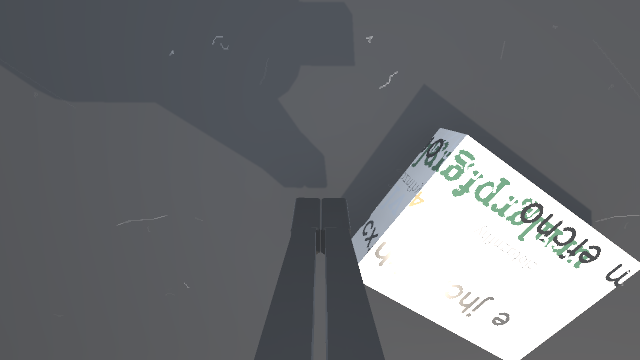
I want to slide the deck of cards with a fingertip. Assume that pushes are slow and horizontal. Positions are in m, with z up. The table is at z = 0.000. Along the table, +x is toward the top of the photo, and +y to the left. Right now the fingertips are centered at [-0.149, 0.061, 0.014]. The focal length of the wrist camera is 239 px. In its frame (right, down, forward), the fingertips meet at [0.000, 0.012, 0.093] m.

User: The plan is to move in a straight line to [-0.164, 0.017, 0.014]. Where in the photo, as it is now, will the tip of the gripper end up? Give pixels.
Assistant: [428, 242]

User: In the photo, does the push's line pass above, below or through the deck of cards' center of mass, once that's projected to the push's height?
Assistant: Through it

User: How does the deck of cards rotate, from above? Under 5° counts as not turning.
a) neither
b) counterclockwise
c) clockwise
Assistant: a
